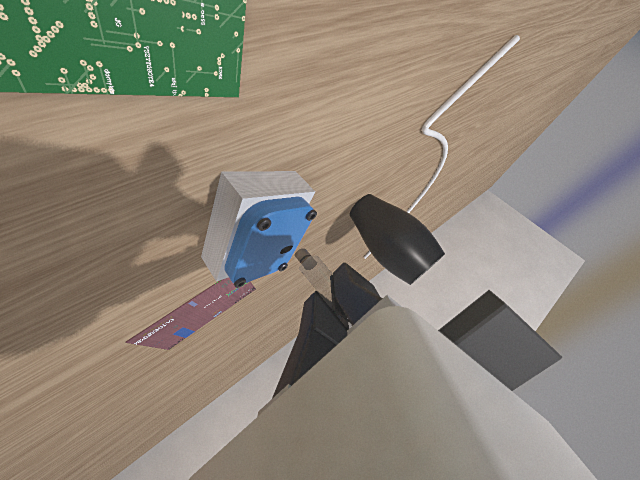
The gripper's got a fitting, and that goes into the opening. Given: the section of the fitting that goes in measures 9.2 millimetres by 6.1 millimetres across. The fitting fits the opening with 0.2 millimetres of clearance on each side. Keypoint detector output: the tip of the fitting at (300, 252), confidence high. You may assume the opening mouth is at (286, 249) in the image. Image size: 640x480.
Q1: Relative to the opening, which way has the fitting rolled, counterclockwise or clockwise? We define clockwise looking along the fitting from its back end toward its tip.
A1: Clockwise
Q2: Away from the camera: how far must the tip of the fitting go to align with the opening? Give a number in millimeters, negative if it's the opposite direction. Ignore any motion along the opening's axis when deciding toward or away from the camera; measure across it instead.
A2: 8.3
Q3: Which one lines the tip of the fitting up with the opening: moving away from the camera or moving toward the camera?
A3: Away
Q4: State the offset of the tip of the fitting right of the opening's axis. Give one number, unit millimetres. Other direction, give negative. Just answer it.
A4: 5.2
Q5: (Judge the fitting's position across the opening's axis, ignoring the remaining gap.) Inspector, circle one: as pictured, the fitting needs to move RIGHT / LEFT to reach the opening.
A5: Left
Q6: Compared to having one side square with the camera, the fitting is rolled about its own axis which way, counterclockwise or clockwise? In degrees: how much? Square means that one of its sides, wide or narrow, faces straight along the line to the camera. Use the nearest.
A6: Can't tell exactly from this view: probably between 14° counterclockwise and 43° counterclockwise. A closer look or another angle would help.
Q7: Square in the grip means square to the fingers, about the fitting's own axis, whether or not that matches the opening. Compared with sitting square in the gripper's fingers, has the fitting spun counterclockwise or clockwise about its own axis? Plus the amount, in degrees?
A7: Can't tell exactly from this view: probably between 11° clockwise and 18° counterclockwise. A closer look or another angle would help.
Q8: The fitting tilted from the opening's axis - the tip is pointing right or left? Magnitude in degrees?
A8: 0°
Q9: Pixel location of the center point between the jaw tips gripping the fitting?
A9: (338, 294)
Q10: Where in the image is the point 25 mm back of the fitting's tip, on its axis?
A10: (328, 286)
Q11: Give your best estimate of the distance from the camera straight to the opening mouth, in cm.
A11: 15.5 cm
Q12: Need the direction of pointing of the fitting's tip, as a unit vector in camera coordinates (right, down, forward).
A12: [-0.62, -0.70, 0.35]
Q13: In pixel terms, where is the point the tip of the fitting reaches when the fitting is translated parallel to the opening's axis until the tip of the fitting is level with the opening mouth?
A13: (289, 239)
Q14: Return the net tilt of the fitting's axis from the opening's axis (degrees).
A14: 1°
